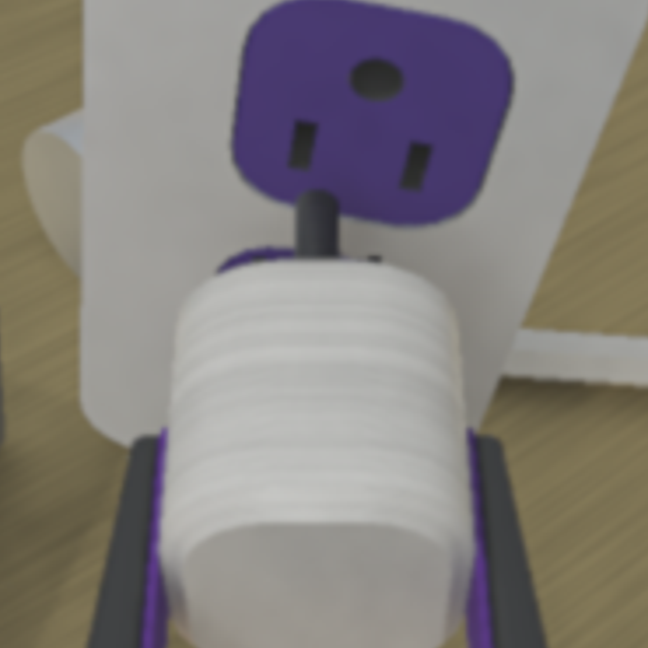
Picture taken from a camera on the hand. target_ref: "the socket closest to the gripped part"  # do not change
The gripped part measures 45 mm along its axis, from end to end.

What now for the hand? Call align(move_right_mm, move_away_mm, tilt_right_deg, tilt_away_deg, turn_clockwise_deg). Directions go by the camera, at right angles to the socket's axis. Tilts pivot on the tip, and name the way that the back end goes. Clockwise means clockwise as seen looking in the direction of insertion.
align(3.5, -9.3, -6, 1, 8)

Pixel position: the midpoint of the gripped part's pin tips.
[317, 241]

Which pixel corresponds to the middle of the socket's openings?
[367, 122]

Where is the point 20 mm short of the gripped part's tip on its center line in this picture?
[317, 385]

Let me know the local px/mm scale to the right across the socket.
9.3

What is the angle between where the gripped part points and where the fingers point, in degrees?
0

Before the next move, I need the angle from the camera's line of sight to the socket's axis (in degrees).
42

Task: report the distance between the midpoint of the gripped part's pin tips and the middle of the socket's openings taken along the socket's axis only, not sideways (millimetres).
9

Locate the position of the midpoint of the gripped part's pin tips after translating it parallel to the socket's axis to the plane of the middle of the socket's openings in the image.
[326, 179]
